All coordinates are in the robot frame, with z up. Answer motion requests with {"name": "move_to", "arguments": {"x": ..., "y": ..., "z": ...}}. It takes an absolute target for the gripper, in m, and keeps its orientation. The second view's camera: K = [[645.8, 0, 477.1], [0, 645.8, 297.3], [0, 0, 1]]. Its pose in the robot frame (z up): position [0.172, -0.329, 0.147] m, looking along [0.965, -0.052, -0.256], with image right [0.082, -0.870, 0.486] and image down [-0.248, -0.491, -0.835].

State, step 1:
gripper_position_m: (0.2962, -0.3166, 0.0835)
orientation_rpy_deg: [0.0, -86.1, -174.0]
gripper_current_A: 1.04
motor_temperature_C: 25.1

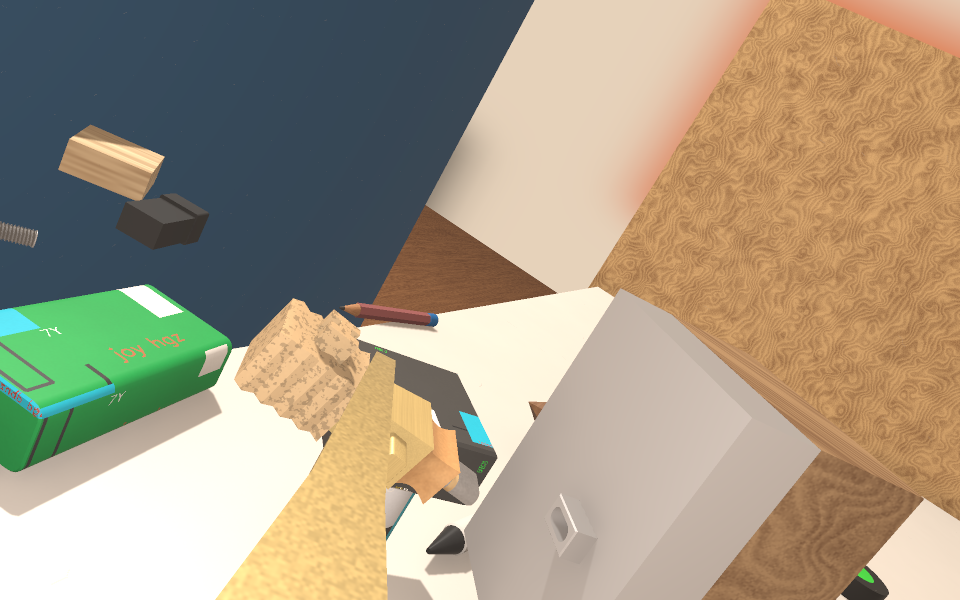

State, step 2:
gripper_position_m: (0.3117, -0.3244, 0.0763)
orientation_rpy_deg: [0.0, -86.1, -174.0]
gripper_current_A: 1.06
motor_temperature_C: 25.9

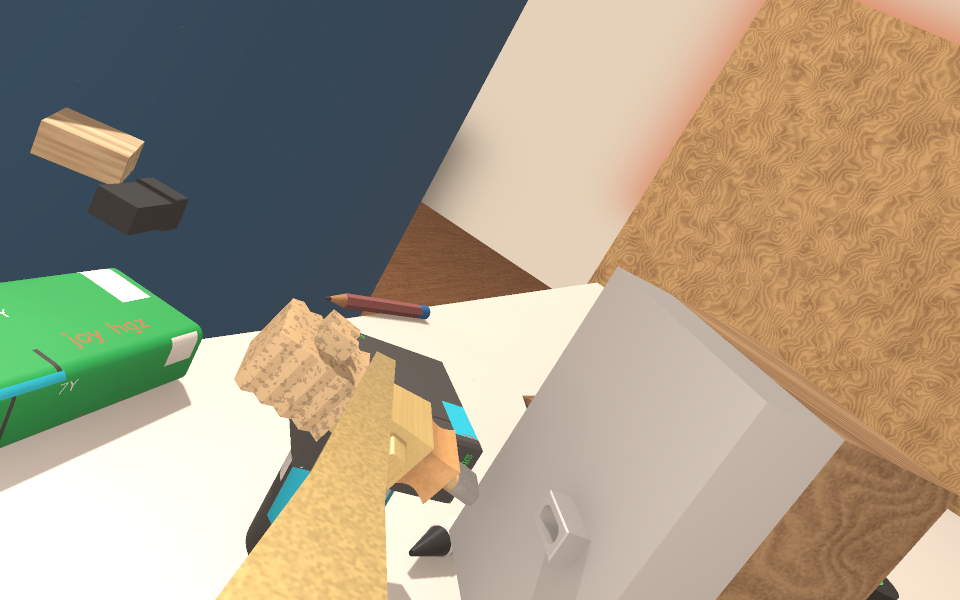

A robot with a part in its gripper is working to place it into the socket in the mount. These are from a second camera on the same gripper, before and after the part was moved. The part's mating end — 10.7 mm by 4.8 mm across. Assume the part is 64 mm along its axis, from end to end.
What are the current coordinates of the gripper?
(0.3117, -0.3244, 0.0763)

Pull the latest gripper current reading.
1.06 A

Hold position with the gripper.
{"name": "move_to", "arguments": {"x": 0.3117, "y": -0.3244, "z": 0.0763}}

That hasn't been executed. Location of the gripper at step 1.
(0.2962, -0.3166, 0.0835)
